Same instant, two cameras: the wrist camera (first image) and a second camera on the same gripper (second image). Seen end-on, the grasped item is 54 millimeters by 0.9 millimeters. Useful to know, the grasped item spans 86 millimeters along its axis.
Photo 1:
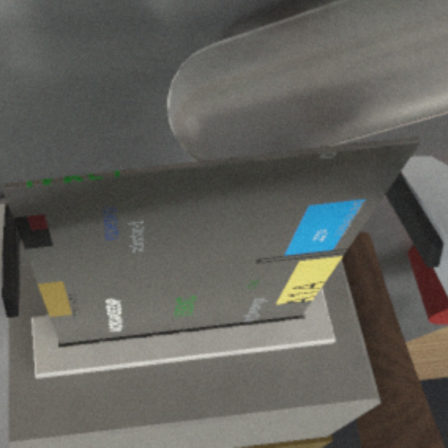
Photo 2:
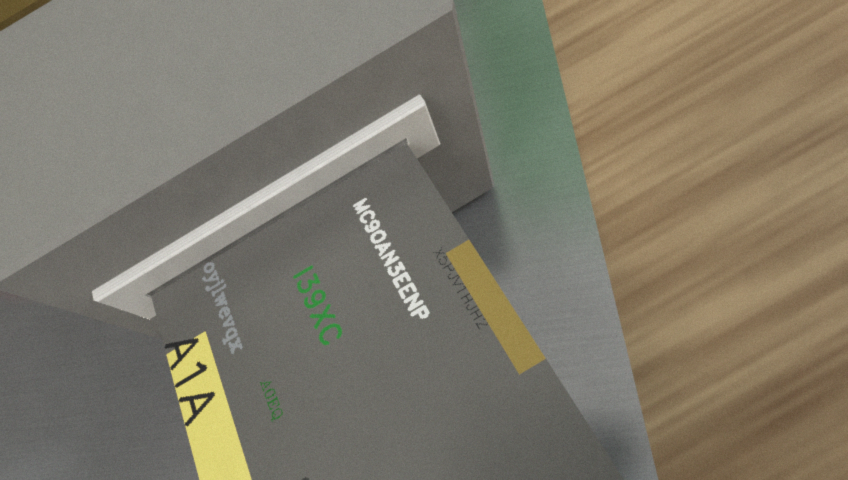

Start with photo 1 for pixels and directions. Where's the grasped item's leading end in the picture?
[180, 327]

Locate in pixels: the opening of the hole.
[181, 328]

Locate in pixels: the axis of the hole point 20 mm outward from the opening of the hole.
[185, 304]

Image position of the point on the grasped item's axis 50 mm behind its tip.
[194, 253]

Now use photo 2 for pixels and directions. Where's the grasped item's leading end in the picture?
[279, 220]

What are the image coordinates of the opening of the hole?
[278, 218]

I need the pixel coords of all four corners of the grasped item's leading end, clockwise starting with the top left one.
[157, 291], [400, 146], [401, 149], [160, 292]

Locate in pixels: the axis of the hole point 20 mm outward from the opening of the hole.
[318, 309]

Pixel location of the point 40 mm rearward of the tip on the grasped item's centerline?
[369, 423]

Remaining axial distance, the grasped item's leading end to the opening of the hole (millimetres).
0.3 mm

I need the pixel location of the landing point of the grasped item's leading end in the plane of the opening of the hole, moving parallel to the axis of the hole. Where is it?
[279, 218]

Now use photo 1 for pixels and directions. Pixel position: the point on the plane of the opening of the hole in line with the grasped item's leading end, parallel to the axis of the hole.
[180, 327]

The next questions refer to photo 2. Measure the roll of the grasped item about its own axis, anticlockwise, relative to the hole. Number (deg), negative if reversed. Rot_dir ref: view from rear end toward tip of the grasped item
0.0
